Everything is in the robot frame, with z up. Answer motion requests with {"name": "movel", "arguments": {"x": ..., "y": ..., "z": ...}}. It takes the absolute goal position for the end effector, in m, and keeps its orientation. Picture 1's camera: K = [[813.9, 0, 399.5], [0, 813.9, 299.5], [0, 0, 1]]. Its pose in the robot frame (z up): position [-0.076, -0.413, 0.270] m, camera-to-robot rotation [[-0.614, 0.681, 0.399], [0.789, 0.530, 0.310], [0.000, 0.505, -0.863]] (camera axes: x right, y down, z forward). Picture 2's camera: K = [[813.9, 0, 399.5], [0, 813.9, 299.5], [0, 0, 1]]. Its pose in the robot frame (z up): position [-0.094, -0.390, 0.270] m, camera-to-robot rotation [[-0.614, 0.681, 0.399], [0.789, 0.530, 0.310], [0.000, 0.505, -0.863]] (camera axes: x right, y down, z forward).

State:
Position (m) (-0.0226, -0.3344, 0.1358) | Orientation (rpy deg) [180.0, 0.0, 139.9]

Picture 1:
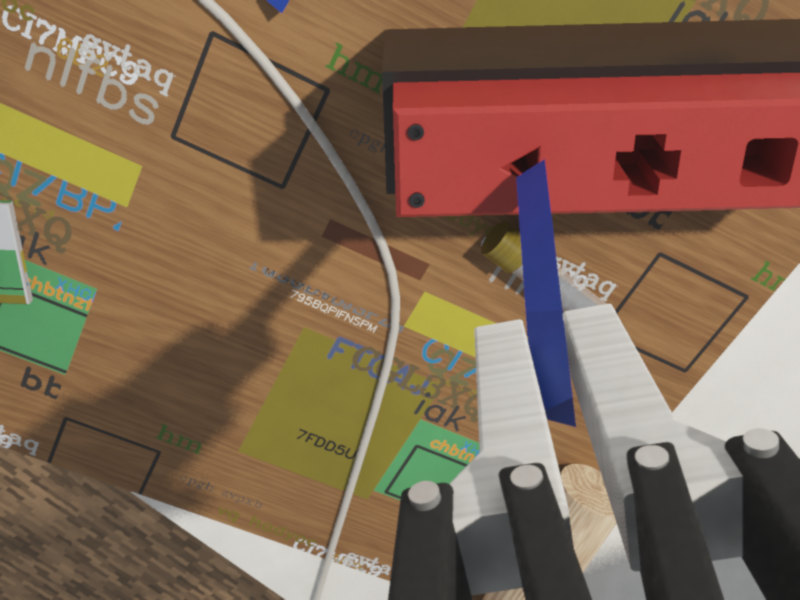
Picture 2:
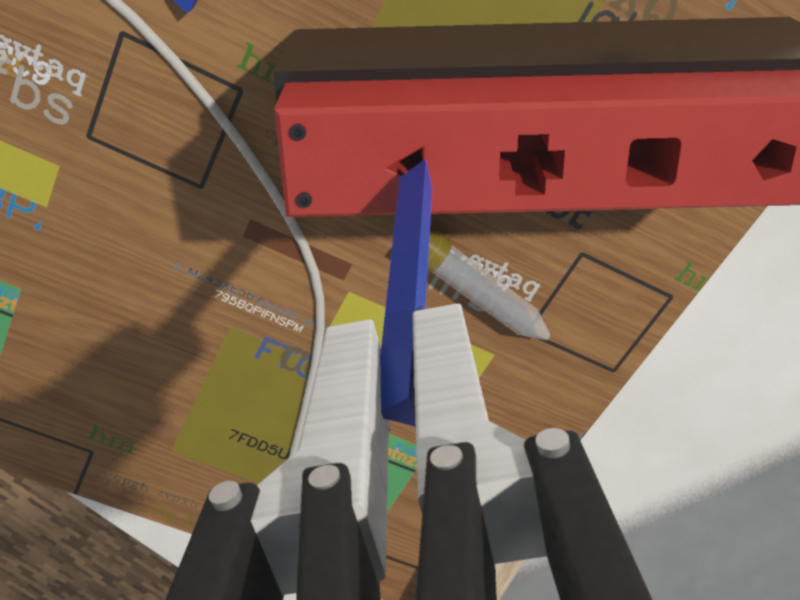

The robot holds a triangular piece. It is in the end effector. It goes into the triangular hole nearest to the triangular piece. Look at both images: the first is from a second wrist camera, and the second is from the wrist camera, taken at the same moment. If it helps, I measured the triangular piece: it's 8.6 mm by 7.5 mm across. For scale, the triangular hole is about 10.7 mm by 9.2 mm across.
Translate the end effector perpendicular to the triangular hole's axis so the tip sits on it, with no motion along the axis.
{"name": "movel", "arguments": {"x": -0.0213, "y": -0.3360, "z": 0.1358}}
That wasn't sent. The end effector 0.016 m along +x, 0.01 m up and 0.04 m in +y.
{"name": "movel", "arguments": {"x": -0.0066, "y": -0.2944, "z": 0.1458}}
